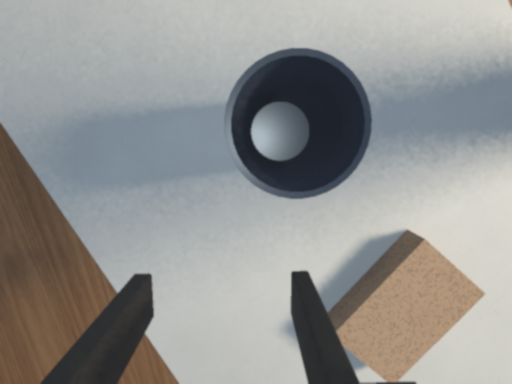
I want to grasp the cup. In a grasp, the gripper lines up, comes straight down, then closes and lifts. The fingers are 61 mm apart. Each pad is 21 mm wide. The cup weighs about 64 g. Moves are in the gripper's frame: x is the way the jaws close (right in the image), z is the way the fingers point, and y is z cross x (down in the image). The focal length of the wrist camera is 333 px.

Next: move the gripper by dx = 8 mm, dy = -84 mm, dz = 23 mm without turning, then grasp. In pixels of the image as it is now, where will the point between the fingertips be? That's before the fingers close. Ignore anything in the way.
(237, 106)

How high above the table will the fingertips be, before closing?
101 mm

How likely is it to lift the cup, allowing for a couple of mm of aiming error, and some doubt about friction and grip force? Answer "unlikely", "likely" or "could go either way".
unlikely
